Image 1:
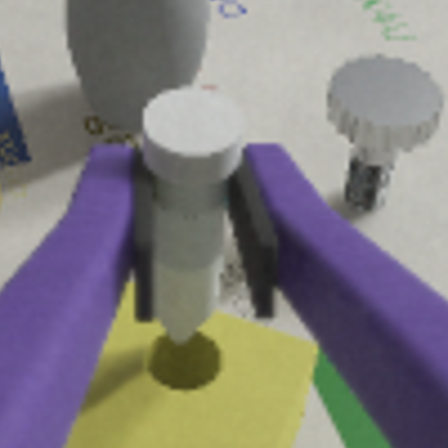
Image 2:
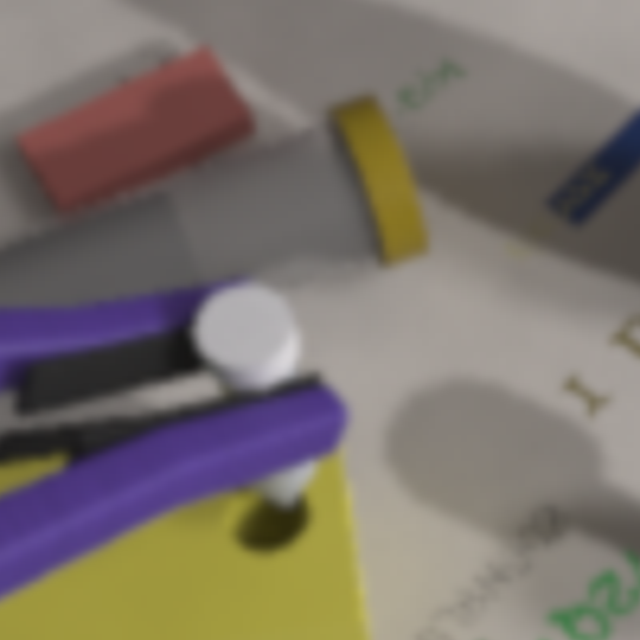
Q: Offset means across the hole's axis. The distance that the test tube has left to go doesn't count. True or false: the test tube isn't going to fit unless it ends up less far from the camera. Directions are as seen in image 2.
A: True

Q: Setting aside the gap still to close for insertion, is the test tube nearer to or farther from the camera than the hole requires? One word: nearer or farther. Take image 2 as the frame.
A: farther

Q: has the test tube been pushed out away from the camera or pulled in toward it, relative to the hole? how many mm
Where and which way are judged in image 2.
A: pushed out away from the camera, 1.8 mm

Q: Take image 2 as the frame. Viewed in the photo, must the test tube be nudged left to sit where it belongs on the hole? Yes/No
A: Yes

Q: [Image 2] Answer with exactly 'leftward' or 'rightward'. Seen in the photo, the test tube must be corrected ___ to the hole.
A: leftward

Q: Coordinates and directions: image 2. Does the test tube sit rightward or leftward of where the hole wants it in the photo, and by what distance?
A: Rightward, 3.2 mm
